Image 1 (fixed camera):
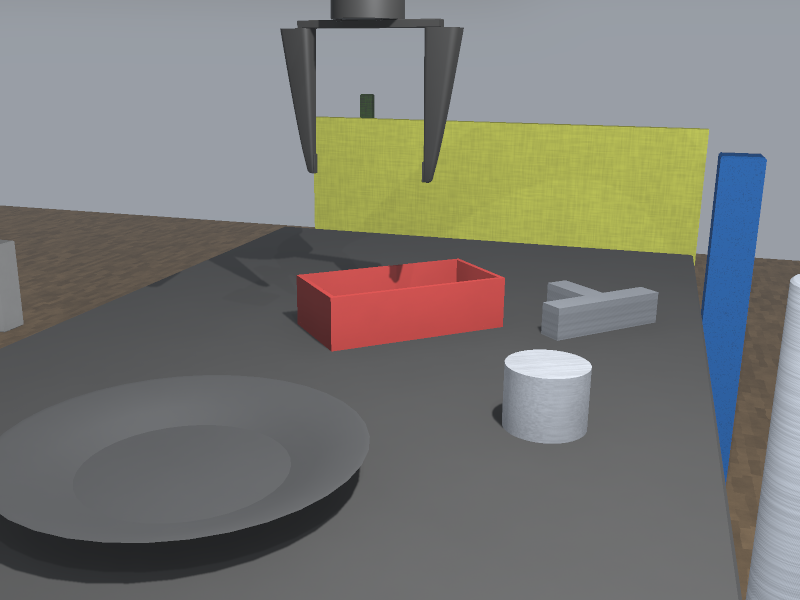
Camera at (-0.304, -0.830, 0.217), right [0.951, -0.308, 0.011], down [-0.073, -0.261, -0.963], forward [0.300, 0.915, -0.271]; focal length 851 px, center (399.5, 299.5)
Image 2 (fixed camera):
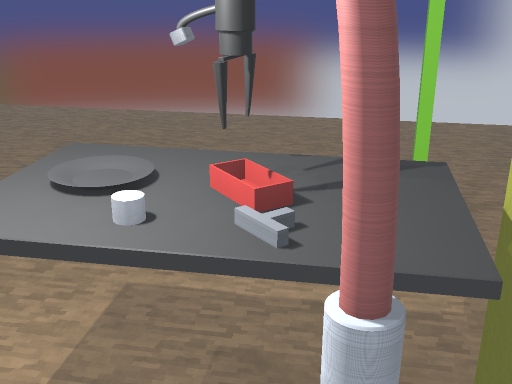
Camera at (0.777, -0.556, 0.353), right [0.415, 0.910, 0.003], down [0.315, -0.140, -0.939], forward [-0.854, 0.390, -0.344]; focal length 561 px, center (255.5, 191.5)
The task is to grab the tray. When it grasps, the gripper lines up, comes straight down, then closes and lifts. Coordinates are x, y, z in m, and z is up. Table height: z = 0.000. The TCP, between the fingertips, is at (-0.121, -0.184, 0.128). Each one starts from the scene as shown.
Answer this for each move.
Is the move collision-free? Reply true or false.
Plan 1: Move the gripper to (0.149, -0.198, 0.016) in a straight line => true
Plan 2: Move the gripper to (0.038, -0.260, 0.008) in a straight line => false
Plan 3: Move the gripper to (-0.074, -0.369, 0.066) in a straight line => true
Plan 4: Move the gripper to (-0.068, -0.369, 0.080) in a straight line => true
